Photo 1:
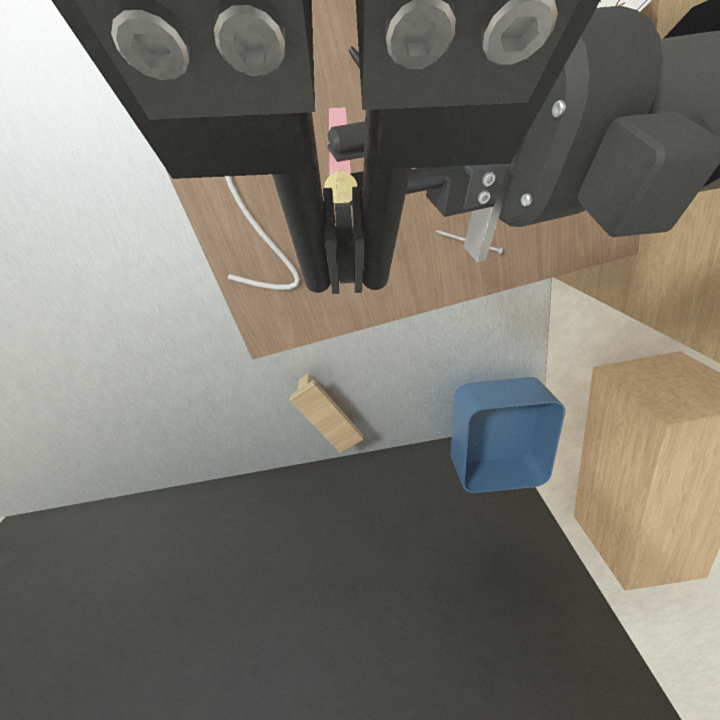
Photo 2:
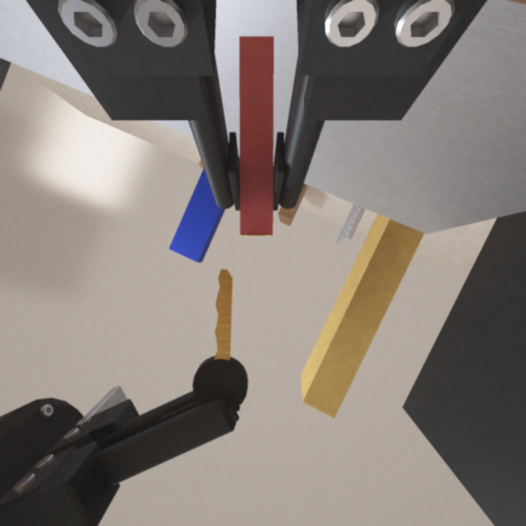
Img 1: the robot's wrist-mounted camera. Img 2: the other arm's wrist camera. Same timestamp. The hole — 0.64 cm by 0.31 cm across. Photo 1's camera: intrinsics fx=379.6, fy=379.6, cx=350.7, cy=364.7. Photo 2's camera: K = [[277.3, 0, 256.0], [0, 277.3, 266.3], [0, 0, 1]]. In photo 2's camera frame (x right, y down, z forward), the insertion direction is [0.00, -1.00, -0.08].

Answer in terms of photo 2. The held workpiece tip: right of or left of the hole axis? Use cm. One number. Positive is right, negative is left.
-1.12

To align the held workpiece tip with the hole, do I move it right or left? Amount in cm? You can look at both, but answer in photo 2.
right, 1.12 cm

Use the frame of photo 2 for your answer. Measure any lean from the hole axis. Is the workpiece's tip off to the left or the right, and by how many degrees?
The right, 2°
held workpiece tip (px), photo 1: (340, 172)
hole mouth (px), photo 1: (340, 188)
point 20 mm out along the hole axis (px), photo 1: (342, 218)
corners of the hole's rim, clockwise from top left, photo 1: (336, 179), (344, 179), (345, 196), (337, 197)
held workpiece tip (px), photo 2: (224, 269)
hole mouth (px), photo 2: (256, 235)
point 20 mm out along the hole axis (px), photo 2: (256, 293)
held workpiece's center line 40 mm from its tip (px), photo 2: (220, 380)
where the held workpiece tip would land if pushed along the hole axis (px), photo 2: (223, 235)
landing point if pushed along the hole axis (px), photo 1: (339, 156)

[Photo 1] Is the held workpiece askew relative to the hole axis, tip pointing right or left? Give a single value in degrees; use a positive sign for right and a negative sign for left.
0
